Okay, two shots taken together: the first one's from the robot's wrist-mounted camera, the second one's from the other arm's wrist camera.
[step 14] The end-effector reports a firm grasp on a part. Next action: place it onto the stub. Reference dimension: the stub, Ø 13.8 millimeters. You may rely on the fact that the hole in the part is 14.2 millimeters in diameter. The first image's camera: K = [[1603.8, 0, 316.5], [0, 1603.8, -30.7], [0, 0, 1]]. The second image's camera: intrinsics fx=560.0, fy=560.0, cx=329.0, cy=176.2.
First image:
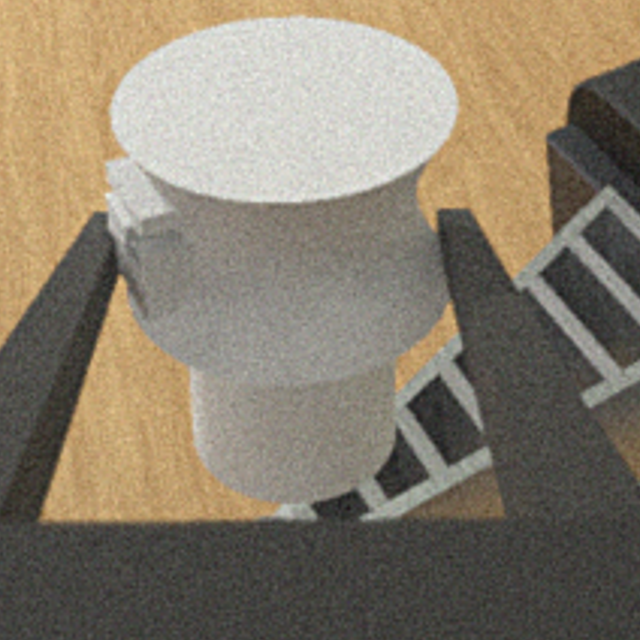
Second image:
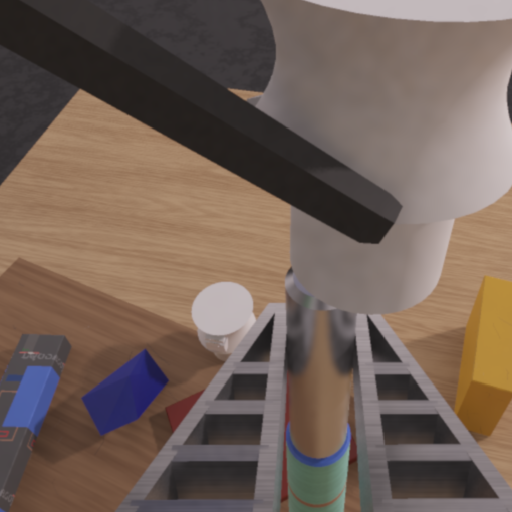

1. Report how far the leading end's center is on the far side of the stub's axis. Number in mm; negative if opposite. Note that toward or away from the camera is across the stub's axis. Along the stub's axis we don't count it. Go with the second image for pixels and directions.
-6
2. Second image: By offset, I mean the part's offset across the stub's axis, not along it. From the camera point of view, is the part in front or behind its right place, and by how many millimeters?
In front, 6 mm
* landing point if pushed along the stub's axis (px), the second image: (361, 301)
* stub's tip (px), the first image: (270, 550)
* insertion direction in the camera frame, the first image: [0.00, 0.88, 0.48]
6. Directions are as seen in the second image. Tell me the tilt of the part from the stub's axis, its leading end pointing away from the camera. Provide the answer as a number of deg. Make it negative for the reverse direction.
0
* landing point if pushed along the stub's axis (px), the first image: (295, 495)
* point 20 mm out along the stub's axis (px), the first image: (268, 427)
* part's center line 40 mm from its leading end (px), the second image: (397, 15)
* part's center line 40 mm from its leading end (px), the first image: (285, 152)
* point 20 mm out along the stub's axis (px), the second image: (324, 189)
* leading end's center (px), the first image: (295, 429)
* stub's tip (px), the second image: (322, 275)
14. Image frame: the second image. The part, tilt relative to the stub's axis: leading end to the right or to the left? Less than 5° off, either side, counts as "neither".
neither
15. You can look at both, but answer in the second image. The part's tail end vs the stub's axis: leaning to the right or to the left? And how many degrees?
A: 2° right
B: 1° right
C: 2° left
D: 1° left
A
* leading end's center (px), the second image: (365, 256)
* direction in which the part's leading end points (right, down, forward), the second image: [-0.06, 0.80, 0.60]
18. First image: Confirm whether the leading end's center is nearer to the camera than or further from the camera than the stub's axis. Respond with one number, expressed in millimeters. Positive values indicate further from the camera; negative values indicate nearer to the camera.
8
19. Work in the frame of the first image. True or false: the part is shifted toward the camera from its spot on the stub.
False
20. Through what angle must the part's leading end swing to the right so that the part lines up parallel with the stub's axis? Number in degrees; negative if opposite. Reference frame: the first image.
-1
